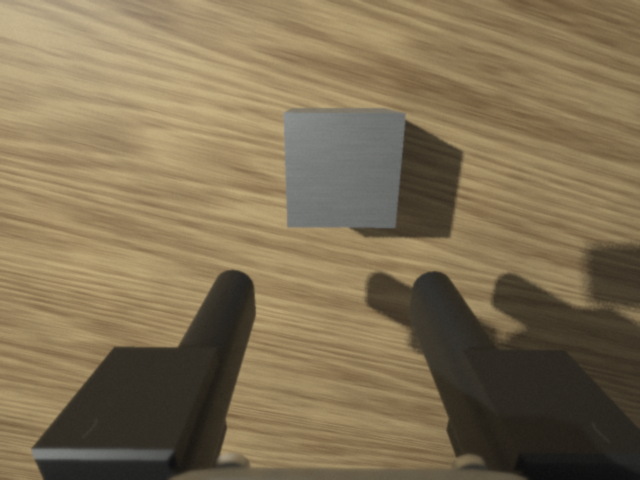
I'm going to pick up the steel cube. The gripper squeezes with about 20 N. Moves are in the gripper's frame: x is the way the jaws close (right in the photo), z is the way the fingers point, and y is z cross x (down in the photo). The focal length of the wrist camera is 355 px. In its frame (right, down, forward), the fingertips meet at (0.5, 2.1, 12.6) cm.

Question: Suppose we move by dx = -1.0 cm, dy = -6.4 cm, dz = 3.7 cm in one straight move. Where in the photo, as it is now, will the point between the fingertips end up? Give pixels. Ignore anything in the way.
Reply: (307, 103)

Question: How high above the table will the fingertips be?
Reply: 3.6 cm

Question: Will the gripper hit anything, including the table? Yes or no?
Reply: Yes
